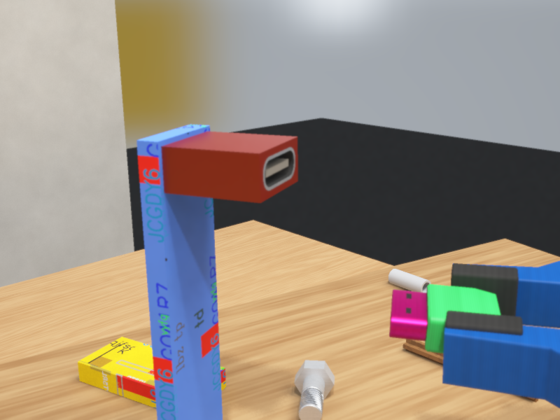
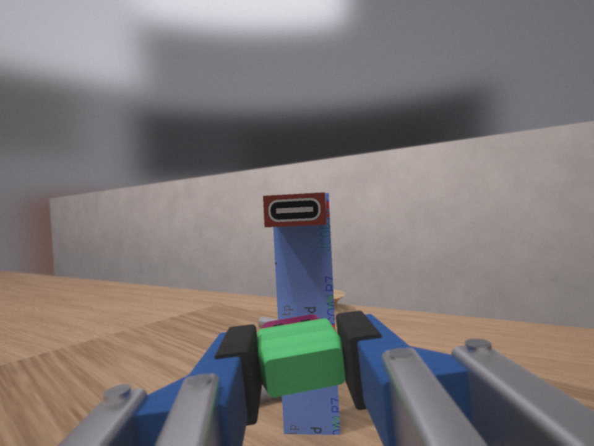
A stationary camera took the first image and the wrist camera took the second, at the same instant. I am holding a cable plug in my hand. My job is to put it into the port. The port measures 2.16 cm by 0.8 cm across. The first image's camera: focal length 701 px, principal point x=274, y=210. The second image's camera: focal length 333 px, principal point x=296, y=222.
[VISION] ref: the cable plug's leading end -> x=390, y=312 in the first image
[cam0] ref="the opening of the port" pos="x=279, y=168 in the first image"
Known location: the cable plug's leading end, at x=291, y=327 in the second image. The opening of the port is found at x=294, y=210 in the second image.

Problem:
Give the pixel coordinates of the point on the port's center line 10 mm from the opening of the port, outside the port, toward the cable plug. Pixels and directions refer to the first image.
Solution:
x=311, y=170
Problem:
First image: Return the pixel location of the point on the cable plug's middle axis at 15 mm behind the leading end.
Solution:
x=442, y=317
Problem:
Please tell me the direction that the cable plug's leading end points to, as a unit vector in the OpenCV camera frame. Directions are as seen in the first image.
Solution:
[-0.98, -0.08, 0.17]
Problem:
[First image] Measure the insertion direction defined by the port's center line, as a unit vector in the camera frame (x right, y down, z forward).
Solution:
[-0.91, -0.10, 0.40]
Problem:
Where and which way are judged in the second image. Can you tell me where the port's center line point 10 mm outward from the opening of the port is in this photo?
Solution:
x=291, y=209
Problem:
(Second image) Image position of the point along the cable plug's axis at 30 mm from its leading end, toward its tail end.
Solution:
x=305, y=371
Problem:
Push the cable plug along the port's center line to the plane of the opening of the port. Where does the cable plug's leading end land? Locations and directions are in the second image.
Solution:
x=300, y=301
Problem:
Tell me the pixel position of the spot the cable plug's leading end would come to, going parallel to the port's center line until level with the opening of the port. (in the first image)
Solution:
x=282, y=295
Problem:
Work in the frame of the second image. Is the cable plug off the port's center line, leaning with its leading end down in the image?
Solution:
no
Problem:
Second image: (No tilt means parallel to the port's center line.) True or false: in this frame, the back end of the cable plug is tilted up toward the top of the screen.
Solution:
False
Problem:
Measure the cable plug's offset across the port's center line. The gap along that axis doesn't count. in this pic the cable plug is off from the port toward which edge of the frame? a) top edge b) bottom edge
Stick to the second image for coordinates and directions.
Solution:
b
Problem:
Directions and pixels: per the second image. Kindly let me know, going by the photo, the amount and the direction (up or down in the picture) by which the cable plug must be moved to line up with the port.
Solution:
Up, 41.2 mm
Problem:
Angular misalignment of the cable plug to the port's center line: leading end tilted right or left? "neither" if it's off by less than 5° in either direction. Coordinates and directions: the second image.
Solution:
left
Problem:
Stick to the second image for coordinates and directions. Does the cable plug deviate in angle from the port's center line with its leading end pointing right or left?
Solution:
left
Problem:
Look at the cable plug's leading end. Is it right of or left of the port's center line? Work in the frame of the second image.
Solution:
right
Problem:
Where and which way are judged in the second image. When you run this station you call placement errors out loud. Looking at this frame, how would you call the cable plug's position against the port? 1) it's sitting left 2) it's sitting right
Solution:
2
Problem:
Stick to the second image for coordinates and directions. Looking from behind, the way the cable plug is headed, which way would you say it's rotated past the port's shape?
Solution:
Counterclockwise.
